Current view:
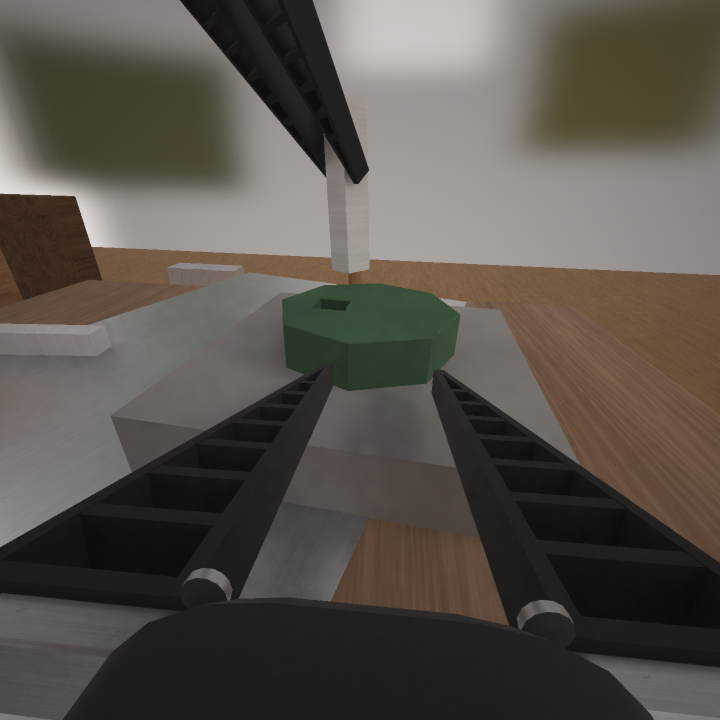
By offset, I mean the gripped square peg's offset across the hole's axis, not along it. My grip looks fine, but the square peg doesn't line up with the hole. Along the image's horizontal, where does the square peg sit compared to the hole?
To the right of it.
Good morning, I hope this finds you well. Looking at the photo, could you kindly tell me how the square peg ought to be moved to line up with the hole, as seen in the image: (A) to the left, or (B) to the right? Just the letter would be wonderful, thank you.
A
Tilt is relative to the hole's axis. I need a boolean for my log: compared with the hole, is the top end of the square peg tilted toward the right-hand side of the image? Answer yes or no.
no
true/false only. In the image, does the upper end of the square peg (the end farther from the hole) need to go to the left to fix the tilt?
false
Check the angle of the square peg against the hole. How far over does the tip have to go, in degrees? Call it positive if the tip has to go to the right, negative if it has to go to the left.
-3°
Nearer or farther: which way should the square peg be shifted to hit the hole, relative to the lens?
Nearer
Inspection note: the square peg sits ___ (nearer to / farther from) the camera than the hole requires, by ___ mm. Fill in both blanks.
Farther from, 40.9 mm
